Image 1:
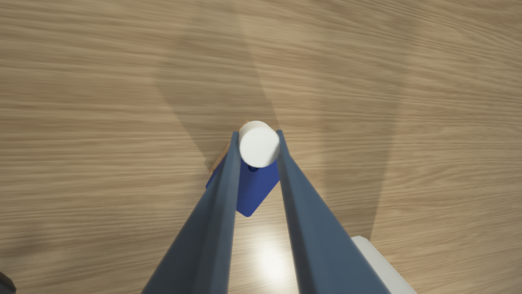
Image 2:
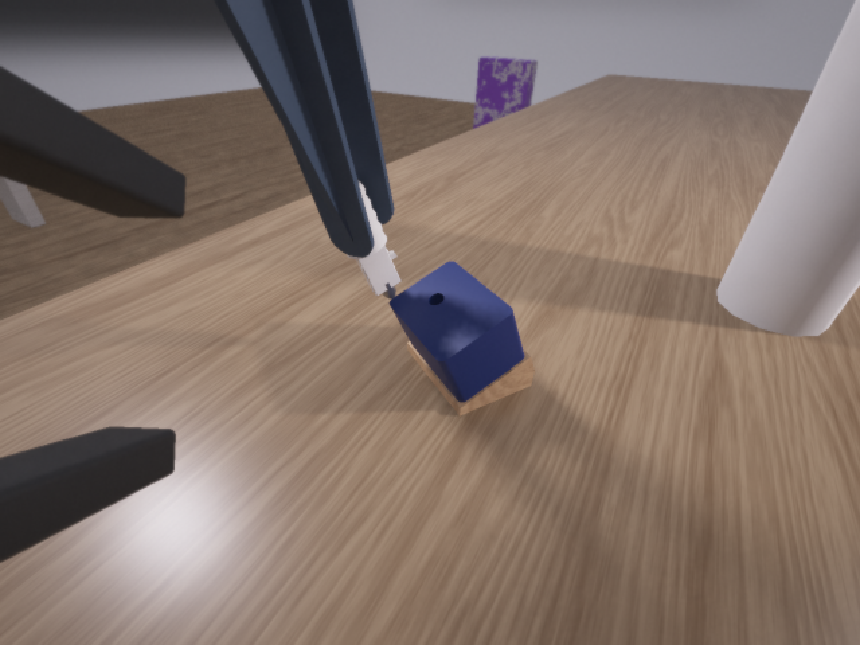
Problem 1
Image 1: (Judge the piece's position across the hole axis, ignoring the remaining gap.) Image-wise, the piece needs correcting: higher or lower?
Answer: Lower

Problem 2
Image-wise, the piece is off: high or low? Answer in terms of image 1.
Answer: High

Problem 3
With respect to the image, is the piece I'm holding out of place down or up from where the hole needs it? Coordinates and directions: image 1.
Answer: up

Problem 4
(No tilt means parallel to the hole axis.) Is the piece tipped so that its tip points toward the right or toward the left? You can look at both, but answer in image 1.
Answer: Its tip points toward the left.

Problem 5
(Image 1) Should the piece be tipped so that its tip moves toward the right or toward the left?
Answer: Its tip should move toward the right.
